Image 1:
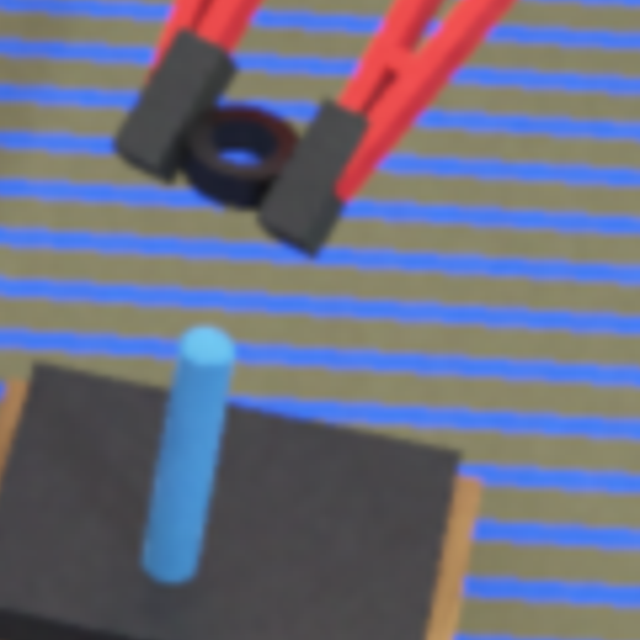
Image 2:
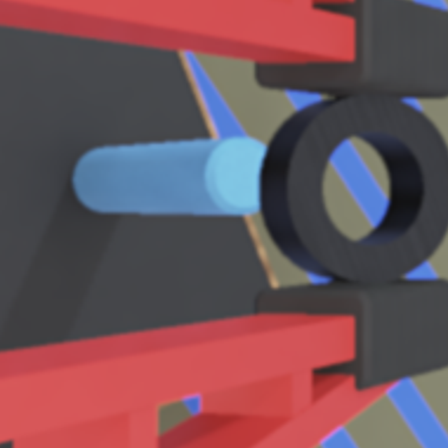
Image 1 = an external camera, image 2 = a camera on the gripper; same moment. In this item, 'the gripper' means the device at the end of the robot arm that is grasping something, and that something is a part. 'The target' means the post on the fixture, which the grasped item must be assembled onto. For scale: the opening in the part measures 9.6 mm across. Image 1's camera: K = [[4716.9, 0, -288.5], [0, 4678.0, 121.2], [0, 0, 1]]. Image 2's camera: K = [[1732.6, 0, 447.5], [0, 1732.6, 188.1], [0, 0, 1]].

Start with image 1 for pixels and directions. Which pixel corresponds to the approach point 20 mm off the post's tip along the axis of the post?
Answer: (226, 239)
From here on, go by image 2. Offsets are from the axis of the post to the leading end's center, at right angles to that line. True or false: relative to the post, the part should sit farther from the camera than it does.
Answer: True
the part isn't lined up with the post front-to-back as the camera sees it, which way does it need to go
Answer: back, away from the camera
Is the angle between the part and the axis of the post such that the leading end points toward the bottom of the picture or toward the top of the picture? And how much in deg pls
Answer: 0°
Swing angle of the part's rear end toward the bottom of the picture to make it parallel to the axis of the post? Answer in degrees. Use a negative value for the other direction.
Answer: 0
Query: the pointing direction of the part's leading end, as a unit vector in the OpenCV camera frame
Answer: [-0.49, 0.00, 0.87]
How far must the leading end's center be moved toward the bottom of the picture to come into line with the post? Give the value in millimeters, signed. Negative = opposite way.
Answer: -1
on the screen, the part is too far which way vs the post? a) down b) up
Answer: a
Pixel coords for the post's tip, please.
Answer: (244, 176)
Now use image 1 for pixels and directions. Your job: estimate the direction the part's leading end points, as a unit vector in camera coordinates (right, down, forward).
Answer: [-0.06, 0.77, 0.64]
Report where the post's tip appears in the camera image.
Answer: (207, 343)
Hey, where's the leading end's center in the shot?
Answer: (238, 175)
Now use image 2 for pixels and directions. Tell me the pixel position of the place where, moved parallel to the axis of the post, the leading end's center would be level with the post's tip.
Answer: (215, 190)
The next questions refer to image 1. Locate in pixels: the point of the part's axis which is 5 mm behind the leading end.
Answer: (243, 148)
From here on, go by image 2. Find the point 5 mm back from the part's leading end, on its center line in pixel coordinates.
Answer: (366, 188)
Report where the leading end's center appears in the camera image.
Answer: (340, 188)
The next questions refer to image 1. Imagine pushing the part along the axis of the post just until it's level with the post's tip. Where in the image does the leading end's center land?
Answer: (211, 327)
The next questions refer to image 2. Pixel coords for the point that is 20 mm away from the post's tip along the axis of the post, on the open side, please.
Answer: (329, 173)
